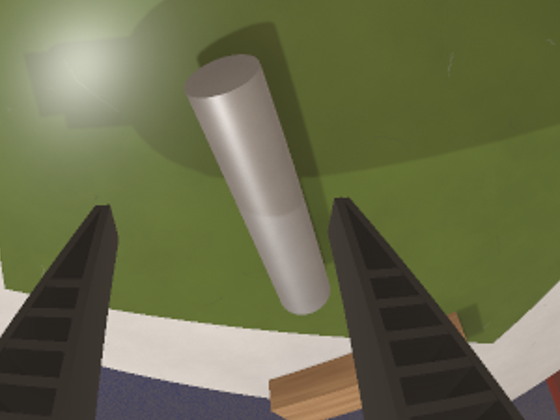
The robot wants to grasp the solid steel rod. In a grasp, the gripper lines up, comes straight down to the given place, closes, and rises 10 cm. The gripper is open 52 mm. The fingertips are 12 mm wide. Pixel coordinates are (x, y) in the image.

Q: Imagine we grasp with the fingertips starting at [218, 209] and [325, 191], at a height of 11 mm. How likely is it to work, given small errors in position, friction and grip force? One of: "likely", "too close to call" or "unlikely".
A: likely
